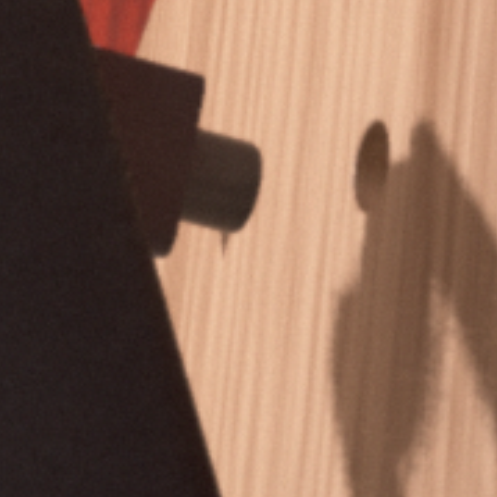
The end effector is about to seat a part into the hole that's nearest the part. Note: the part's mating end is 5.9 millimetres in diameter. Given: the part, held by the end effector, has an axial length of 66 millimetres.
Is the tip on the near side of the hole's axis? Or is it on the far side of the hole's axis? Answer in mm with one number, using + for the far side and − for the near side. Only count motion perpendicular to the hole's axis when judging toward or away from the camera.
-4.7

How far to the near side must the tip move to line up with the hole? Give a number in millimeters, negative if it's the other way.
-4.7

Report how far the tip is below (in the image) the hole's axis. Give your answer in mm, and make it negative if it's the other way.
2.8

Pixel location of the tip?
[243, 188]

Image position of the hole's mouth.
[370, 166]

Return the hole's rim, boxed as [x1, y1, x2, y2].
[352, 119, 388, 213]

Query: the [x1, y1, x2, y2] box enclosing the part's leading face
[224, 142, 263, 235]

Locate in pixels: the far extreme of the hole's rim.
[353, 164]

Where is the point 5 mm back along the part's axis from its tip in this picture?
[168, 168]

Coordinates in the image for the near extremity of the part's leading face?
[260, 192]

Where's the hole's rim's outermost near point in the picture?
[387, 168]

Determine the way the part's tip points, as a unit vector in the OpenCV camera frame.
[0.95, 0.27, 0.14]

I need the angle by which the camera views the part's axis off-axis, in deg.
69.7°

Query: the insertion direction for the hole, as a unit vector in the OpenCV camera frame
[0.98, 0.18, 0.09]

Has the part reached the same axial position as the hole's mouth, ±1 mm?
no

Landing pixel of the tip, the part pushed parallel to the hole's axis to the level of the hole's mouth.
[390, 214]

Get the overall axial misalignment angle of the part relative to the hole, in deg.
5.9°
